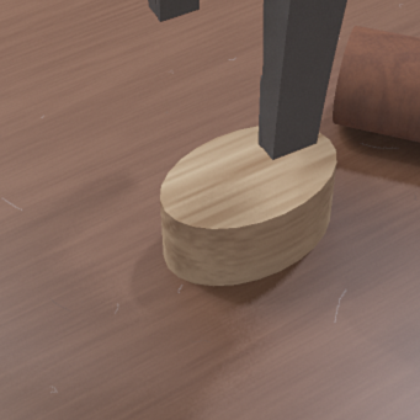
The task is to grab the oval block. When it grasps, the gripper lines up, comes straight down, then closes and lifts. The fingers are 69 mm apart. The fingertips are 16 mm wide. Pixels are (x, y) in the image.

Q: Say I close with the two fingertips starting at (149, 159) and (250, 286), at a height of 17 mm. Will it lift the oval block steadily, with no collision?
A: Yes.
